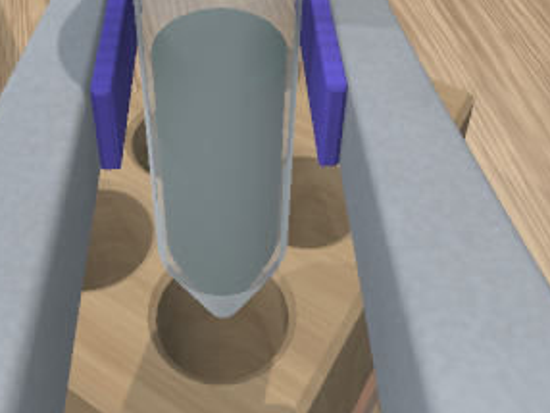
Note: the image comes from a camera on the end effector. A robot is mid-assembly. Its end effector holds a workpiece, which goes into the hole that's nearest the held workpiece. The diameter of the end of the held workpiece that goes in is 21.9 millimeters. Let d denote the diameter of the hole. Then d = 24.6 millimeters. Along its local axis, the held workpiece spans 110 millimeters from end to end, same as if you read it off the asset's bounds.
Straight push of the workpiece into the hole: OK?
Yes. It's lined up and straight, so push it straight in.
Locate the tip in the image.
(223, 304)
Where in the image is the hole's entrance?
(222, 309)
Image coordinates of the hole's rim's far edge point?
(221, 252)
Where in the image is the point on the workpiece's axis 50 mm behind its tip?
(220, 105)
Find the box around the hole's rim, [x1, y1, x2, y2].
[155, 252, 288, 376]
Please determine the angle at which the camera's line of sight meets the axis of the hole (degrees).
32 degrees
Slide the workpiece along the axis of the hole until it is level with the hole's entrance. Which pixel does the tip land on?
(223, 308)
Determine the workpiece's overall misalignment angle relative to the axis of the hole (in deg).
0 degrees
